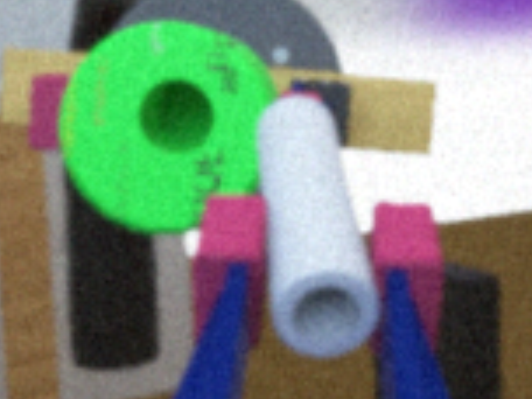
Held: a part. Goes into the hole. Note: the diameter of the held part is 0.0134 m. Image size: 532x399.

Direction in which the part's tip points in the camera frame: [-0.09, -0.45, 0.89]

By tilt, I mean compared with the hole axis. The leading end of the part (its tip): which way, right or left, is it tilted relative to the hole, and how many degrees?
Left, 5°

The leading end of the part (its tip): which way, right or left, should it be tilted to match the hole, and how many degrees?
Right, 5°
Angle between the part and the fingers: 6 degrees

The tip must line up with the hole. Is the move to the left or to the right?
Left

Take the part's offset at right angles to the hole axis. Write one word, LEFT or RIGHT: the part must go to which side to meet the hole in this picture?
LEFT
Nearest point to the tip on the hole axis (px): (160, 123)
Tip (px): (295, 133)

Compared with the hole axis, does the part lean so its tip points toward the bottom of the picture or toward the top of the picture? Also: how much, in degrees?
21 degrees up
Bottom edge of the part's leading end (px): (294, 168)
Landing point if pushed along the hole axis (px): (297, 125)
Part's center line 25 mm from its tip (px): (308, 204)
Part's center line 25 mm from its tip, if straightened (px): (292, 145)

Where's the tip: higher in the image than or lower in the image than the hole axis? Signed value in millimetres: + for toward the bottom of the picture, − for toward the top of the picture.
1.7
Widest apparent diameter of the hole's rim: 77 px
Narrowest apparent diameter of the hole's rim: 75 px
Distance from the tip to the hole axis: 23.0 mm
